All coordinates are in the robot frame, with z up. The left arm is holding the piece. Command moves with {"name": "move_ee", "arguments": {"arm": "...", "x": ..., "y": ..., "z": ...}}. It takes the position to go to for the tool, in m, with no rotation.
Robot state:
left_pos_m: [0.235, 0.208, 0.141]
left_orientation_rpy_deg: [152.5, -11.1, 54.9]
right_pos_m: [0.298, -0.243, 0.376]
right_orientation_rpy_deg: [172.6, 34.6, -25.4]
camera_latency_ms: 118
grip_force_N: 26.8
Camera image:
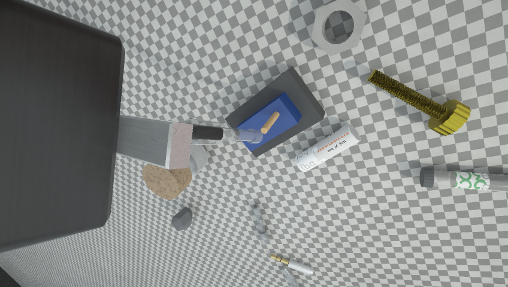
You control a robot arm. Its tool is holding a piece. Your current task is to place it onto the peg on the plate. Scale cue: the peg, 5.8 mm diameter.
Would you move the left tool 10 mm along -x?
{"name": "move_ee", "arguments": {"arm": "left", "x": 0.225, "y": 0.208, "z": 0.141}}
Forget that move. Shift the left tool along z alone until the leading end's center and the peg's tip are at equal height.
{"name": "move_ee", "arguments": {"arm": "left", "x": 0.235, "y": 0.208, "z": 0.130}}
